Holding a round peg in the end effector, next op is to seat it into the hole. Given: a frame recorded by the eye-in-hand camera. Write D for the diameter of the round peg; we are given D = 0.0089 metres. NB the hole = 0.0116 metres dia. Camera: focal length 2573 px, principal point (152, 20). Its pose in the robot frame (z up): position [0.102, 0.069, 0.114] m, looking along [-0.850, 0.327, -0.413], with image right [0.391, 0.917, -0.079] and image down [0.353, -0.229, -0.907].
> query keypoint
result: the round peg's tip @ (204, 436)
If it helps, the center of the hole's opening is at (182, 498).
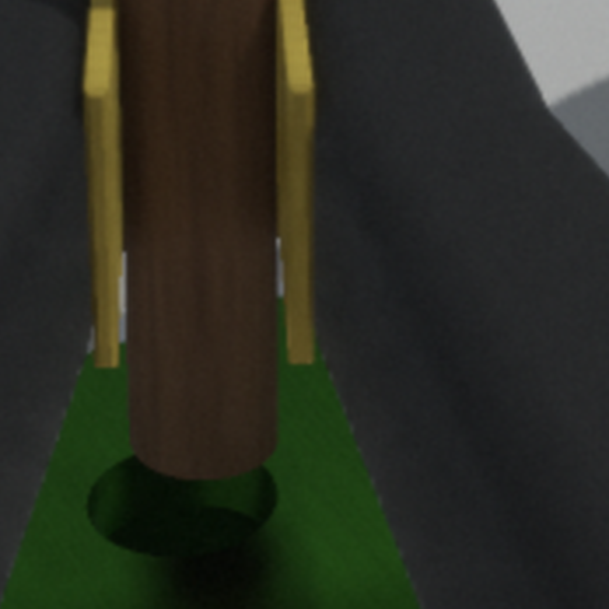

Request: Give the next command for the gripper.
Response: Tilt the round peg's top 3 deg to the left, pivoting on its bottom. Move the round peg 1.6 mm to the left. Then slide it straight in.

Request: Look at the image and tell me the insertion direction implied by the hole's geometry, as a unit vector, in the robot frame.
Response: [0.00, 0.00, -1.00]

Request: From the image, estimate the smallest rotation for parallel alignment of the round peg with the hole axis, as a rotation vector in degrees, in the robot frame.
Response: [3, -1, 0]

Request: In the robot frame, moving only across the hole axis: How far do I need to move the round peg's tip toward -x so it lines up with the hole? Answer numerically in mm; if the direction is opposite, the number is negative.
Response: 0.7

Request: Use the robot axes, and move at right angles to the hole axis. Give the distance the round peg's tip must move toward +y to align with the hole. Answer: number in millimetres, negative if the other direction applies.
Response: -1.5
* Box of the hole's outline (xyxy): [86, 444, 277, 556]
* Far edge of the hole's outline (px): (177, 444)
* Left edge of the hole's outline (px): (86, 507)
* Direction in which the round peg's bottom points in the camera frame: [0.02, 0.91, 0.41]
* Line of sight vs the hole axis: 55 deg
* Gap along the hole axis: 4.3 mm
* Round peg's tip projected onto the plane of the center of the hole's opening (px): (209, 497)
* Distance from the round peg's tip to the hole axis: 1.6 mm
